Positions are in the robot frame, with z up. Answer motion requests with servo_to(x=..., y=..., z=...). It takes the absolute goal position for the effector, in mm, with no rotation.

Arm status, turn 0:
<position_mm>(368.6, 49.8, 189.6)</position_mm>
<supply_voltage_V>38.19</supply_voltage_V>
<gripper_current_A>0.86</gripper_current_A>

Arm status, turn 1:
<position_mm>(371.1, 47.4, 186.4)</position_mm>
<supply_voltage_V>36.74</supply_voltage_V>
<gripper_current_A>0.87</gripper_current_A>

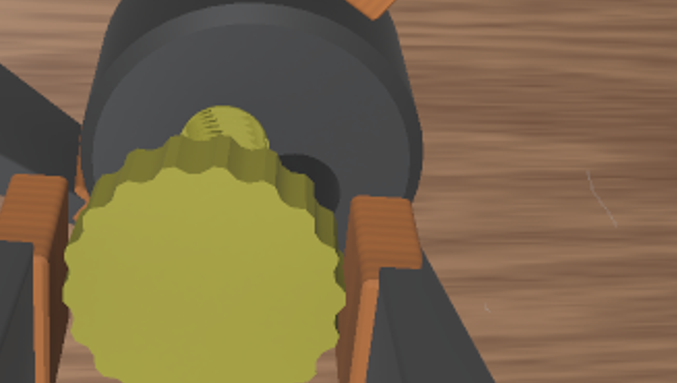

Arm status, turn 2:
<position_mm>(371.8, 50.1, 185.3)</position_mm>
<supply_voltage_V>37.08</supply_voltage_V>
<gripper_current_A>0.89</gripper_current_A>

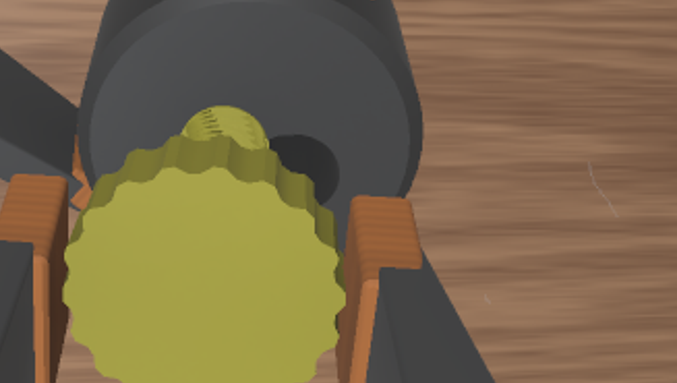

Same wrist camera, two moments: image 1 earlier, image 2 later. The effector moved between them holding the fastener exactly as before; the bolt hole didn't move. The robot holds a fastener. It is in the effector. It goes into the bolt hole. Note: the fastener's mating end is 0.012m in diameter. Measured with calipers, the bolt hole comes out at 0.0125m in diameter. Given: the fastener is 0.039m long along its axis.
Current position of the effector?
(371.8, 50.1, 185.3)
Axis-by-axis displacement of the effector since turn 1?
(0.7, 2.7, -1.1)
